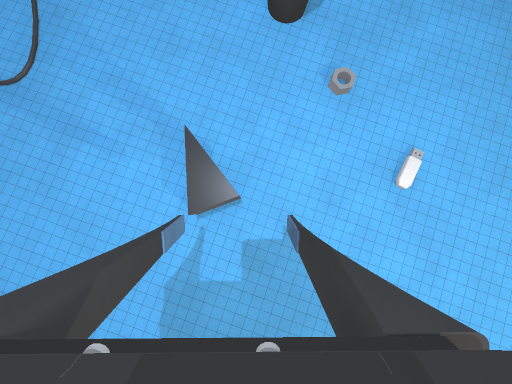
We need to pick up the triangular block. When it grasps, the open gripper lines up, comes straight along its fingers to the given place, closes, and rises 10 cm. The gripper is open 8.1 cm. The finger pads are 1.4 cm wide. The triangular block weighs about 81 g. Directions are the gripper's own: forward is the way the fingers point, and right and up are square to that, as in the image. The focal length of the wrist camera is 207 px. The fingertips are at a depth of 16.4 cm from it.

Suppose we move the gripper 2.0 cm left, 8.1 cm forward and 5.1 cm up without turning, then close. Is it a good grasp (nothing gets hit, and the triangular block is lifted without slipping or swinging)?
Yes.

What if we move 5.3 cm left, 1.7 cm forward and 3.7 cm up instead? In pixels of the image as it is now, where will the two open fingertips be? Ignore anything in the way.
[126, 174] and [222, 174]

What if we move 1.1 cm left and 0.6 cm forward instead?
[173, 220] and [272, 220]

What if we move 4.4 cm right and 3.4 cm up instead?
[240, 180] and [345, 180]

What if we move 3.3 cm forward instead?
[196, 212] and [281, 212]

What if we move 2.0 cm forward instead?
[192, 216] and [283, 215]

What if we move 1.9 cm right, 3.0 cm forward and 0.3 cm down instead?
[215, 216] and [301, 216]

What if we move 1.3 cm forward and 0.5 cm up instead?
[189, 213] and [284, 212]
